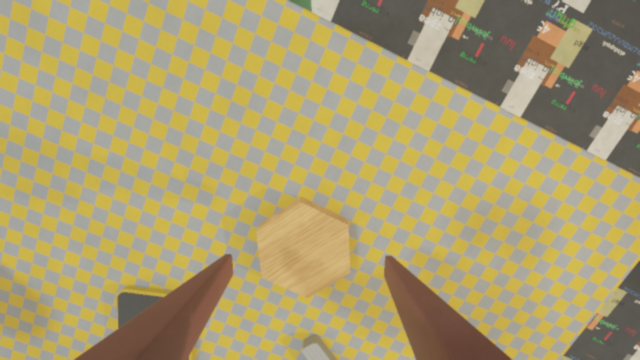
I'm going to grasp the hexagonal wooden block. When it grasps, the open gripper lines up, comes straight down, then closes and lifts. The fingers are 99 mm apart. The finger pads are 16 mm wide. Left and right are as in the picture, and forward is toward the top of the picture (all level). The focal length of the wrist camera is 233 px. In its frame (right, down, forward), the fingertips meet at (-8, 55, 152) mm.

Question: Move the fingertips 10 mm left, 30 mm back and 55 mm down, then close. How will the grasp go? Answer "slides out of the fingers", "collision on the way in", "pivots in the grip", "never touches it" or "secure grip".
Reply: secure grip

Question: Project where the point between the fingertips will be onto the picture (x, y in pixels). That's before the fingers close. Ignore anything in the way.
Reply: (300, 260)

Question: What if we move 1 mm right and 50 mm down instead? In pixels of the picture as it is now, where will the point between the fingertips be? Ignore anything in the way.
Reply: (312, 232)

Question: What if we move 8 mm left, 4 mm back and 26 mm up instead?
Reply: (291, 296)

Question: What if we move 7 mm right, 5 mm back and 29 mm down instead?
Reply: (319, 249)

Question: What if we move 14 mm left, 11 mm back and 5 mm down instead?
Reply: (288, 275)
